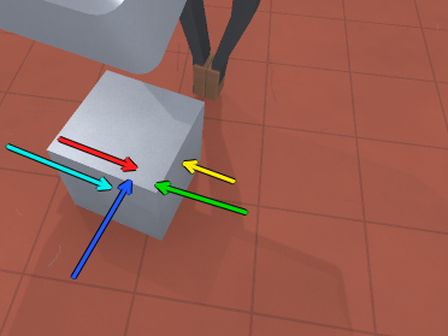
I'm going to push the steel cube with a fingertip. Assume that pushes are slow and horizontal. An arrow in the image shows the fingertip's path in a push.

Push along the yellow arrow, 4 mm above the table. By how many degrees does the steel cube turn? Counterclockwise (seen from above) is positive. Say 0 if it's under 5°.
20

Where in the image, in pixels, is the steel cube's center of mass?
(134, 157)

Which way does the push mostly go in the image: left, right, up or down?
left
